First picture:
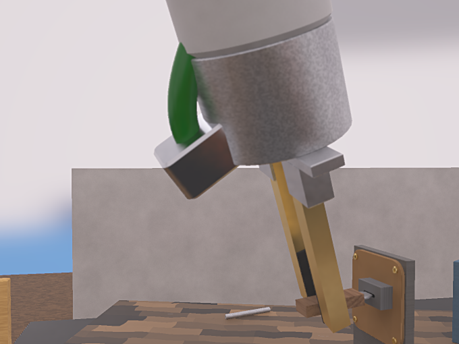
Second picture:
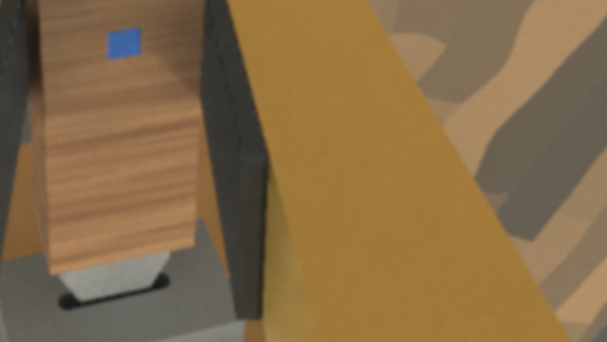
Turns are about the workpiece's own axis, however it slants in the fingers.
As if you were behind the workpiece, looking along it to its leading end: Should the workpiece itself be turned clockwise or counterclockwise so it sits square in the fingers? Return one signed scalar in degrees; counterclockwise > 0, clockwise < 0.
-15

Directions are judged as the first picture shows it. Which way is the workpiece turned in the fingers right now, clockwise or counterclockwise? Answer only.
Counterclockwise
